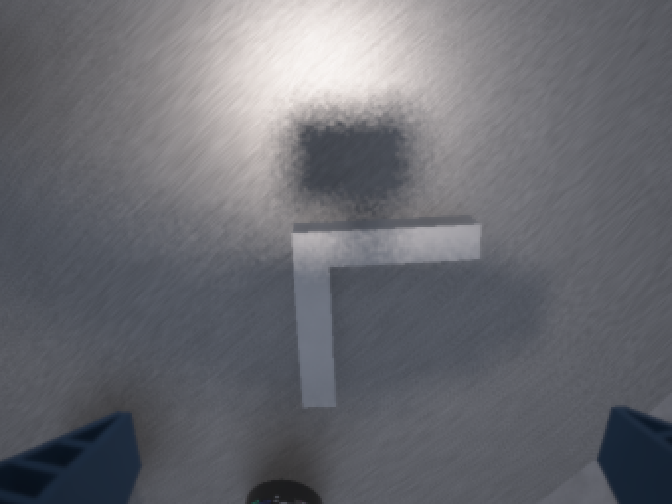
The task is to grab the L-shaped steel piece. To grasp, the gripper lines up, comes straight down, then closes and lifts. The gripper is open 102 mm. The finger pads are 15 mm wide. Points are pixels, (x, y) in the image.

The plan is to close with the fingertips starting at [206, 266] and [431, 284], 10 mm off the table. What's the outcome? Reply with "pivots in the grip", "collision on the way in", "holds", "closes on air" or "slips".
holds
